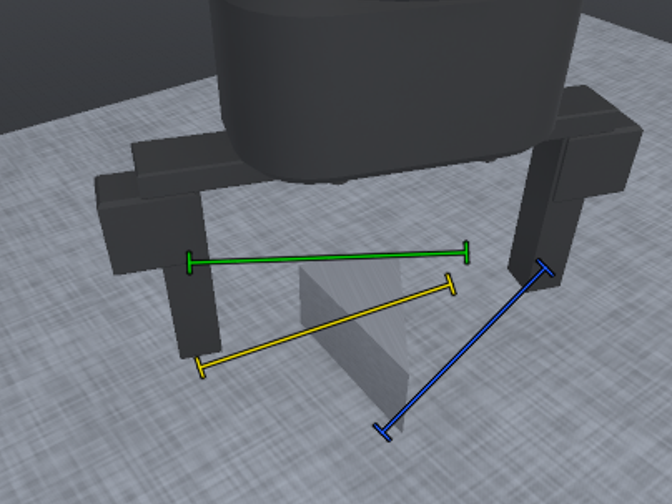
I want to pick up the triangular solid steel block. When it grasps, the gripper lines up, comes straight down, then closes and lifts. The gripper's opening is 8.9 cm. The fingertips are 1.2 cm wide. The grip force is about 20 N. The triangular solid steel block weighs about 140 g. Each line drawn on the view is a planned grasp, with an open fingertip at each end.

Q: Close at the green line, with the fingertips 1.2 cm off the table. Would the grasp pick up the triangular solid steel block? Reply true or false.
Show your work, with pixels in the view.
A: Open fingertips: (189, 262) and (466, 252)
Way in: clear.
Between the pads: nothing. They close 0.6 cm to the side of it.
Answer: false
